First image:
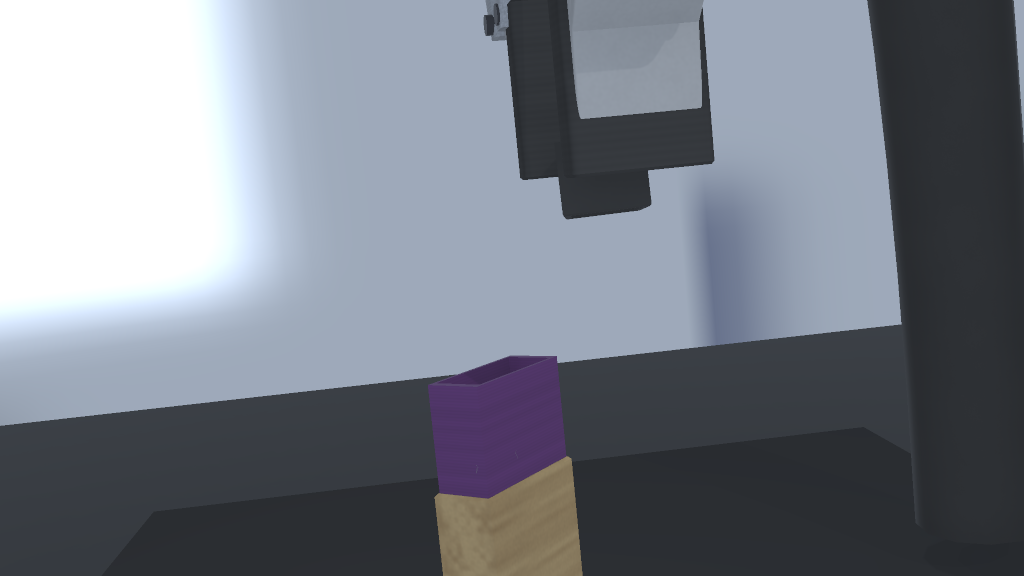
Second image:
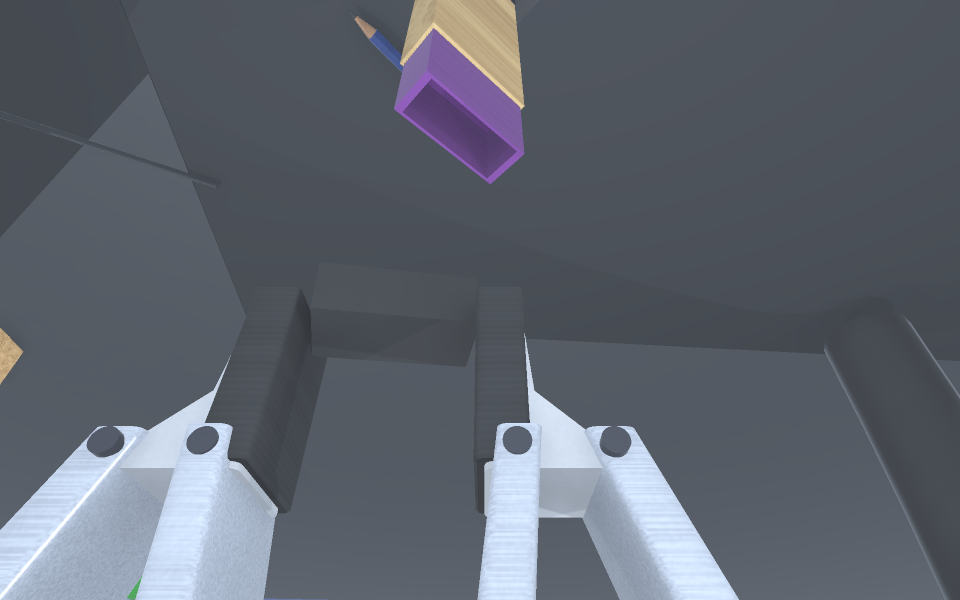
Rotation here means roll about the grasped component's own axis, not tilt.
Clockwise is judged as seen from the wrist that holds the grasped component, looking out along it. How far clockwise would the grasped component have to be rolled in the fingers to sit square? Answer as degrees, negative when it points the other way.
-13
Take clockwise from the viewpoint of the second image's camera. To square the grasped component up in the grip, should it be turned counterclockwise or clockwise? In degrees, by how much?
counterclockwise, 13°
